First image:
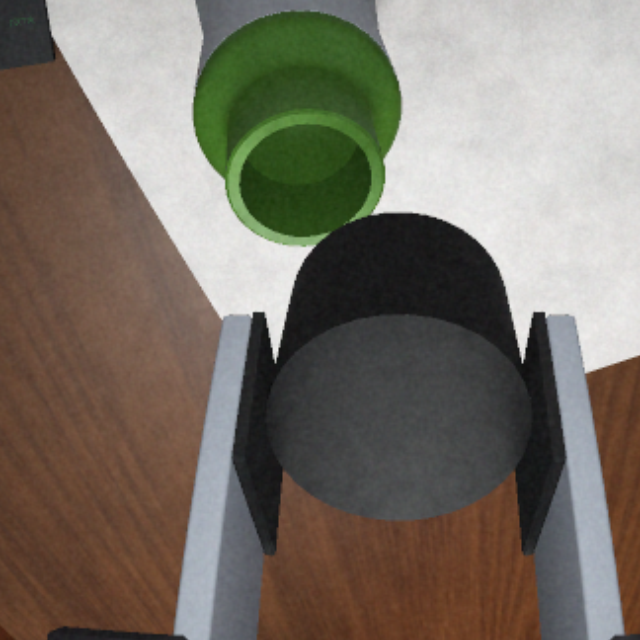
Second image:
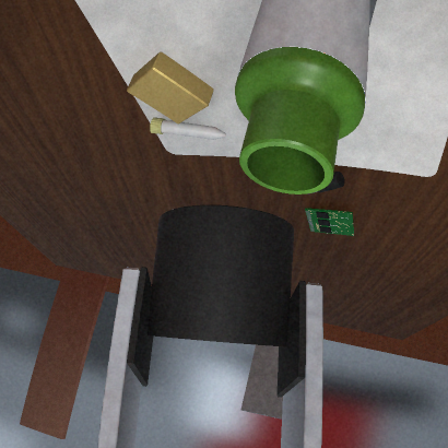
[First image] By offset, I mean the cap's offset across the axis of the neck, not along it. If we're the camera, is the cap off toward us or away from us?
away from us
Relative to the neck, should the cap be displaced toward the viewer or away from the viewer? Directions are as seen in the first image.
Toward the viewer
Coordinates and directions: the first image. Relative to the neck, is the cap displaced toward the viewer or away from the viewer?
Away from the viewer
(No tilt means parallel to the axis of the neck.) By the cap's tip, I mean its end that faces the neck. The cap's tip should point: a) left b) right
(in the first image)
a
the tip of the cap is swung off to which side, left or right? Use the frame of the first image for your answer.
right
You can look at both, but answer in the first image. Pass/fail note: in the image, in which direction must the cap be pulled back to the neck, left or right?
Left
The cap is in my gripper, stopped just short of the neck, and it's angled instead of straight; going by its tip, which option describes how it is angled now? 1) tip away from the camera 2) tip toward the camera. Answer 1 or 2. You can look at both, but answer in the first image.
1
